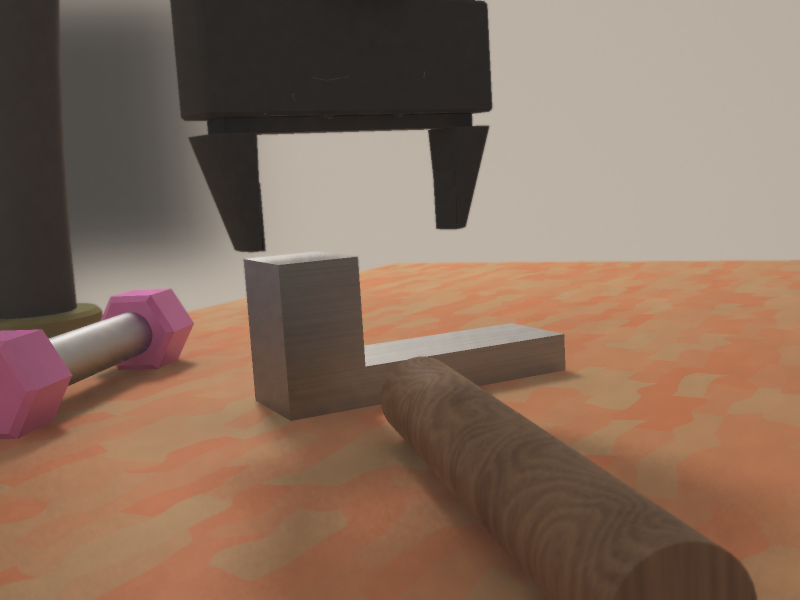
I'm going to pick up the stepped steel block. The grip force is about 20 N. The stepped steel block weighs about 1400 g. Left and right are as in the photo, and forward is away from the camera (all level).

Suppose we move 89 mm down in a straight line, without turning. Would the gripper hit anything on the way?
Yes.
